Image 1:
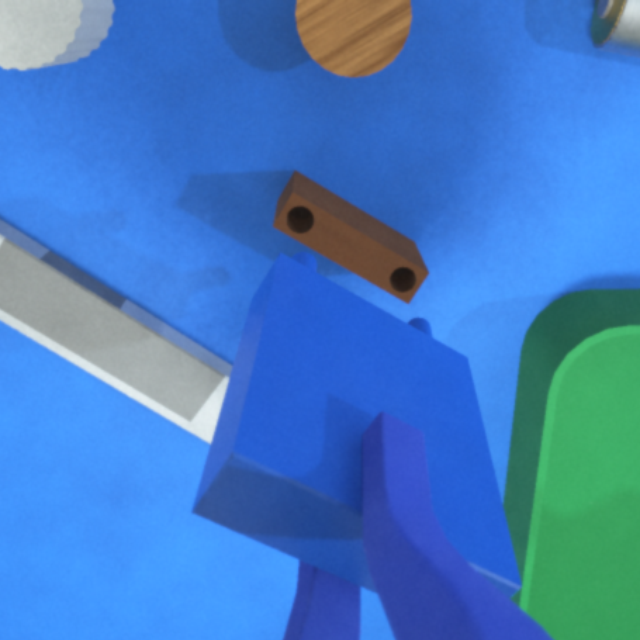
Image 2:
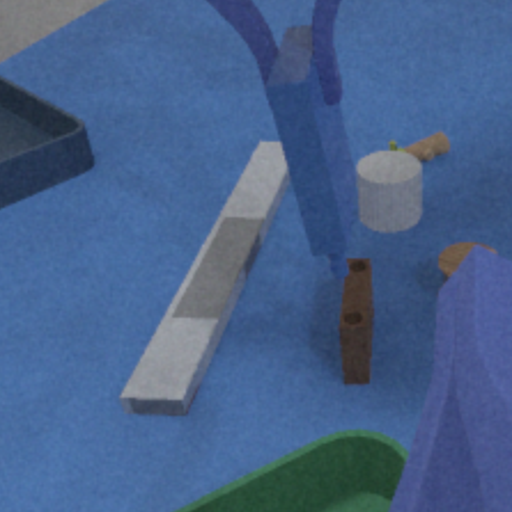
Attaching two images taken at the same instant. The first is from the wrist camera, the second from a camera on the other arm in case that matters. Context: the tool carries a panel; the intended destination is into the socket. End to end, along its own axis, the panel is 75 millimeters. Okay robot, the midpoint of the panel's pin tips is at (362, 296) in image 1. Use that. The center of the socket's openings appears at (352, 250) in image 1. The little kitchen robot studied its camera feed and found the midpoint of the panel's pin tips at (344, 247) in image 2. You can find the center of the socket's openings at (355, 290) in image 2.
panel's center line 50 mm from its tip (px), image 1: (362, 436)
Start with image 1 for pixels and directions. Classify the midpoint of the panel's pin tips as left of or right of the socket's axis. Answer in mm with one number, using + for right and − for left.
0.2
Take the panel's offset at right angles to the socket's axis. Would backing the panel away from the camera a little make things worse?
Yes
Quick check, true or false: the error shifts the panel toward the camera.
False
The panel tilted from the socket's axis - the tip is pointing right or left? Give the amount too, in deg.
right, 5°
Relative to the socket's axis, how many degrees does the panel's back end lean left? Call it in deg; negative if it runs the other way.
5
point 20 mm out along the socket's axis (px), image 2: (352, 248)
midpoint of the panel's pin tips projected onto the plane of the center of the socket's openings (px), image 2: (347, 296)
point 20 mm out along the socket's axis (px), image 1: (357, 276)
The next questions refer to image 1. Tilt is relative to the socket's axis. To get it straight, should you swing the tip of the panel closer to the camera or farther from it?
farther
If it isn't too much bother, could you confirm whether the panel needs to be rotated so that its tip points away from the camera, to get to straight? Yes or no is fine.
Yes
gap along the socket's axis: 22.4 mm
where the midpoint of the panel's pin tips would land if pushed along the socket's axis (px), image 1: (356, 265)
